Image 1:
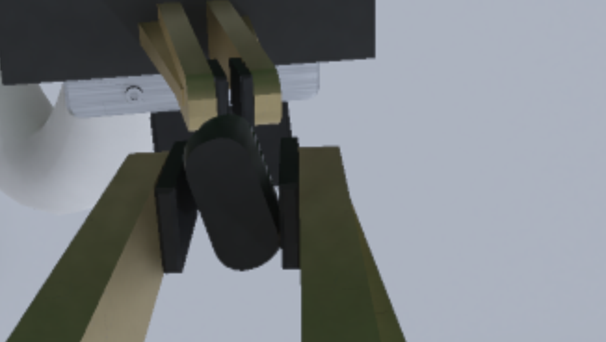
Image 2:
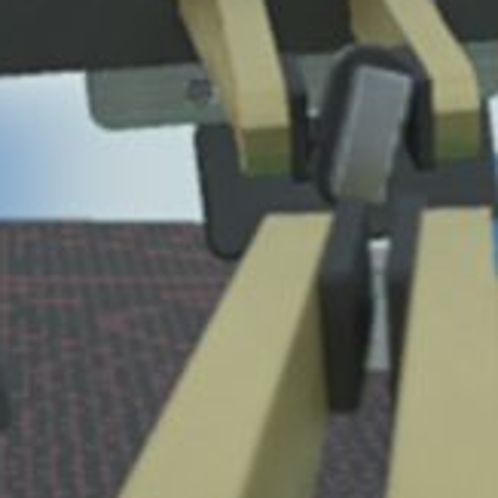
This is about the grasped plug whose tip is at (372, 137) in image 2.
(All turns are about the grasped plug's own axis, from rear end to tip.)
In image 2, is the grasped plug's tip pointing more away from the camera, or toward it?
Toward
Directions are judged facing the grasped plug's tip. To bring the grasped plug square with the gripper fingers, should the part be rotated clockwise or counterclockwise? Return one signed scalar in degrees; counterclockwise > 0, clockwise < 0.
18
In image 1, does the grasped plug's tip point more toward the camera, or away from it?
Away
